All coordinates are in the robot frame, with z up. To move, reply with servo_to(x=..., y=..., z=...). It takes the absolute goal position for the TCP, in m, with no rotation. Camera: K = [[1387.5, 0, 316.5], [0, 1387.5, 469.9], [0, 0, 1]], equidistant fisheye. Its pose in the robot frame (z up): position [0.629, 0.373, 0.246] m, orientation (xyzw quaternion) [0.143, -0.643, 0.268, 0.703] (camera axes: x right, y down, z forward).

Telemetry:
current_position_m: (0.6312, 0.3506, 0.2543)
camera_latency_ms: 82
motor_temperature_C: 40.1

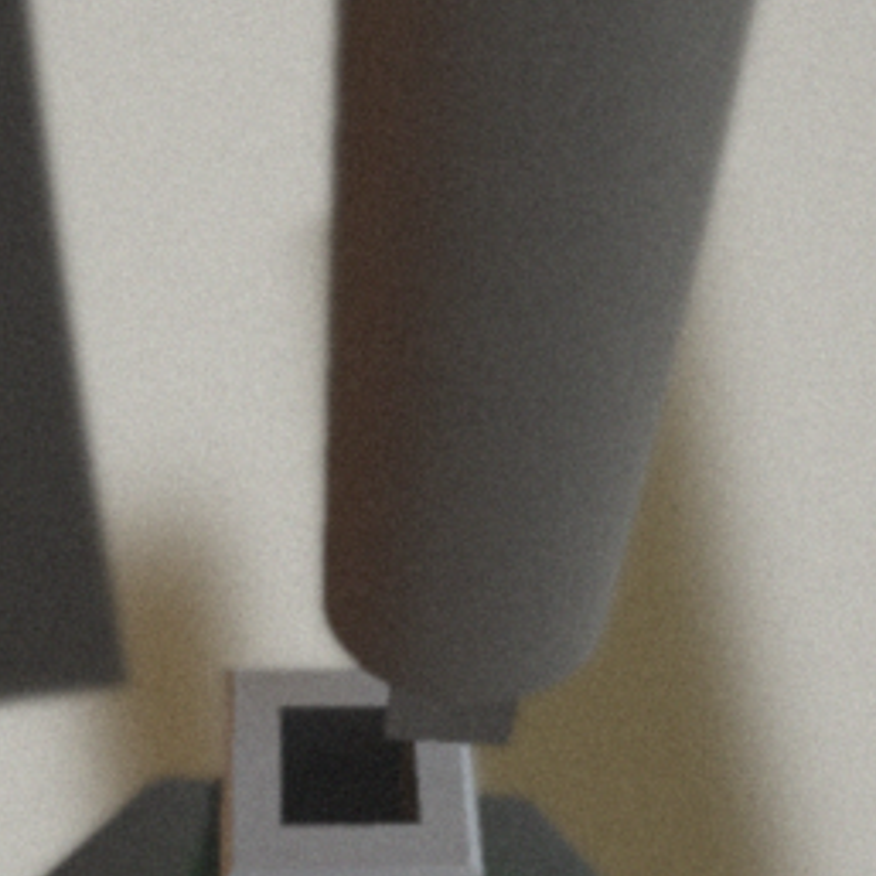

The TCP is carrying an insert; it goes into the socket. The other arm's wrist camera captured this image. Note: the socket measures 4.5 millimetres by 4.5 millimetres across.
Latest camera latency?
82 ms

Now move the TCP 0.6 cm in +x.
servo_to(x=0.6372, y=0.3506, z=0.2543)
